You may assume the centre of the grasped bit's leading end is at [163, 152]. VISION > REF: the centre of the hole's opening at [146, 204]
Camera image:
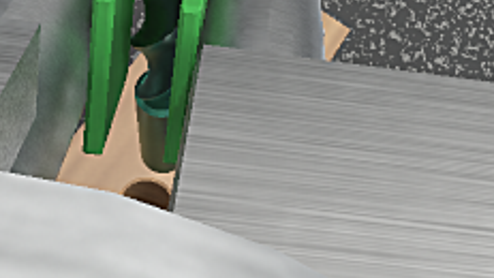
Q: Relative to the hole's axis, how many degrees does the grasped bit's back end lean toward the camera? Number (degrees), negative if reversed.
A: 6
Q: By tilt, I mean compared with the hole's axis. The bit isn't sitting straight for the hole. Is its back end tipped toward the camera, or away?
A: Toward
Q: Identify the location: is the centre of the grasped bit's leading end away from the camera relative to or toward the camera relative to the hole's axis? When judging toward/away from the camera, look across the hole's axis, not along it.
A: Away
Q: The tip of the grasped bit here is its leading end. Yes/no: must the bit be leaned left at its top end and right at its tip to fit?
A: no
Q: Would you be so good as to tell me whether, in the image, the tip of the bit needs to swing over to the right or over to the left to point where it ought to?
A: It needs to swing 6° over to the left.
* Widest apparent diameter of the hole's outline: 53 px
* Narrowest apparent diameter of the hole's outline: 50 px
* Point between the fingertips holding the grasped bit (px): [161, 11]
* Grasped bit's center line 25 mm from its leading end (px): [162, 103]
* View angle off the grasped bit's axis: 16°
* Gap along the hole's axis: 0.024 m
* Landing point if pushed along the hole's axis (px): [147, 197]
